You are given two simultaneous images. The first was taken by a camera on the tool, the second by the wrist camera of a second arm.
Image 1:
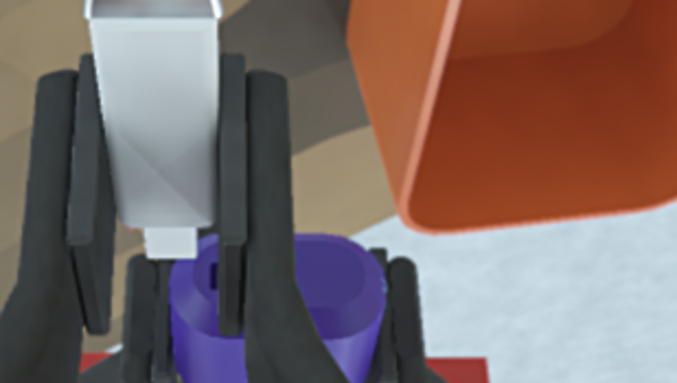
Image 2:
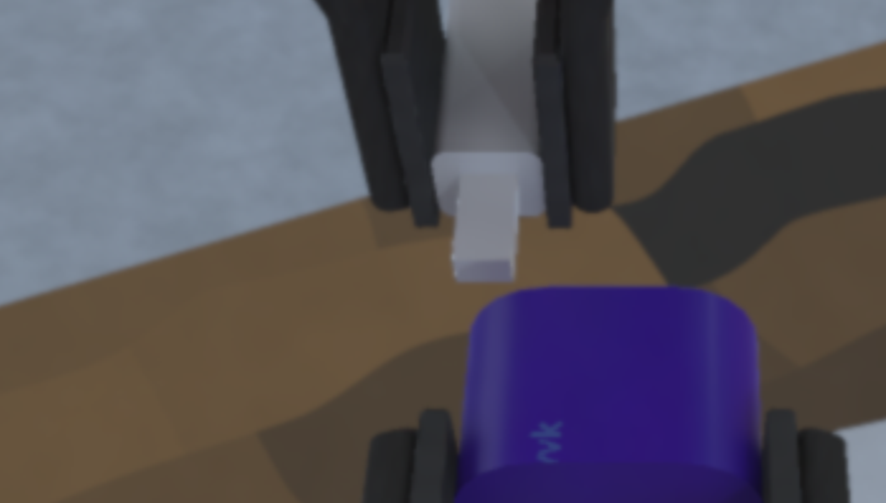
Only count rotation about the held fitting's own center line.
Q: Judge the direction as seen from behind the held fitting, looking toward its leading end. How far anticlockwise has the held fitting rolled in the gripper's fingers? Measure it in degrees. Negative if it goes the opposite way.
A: 0.0
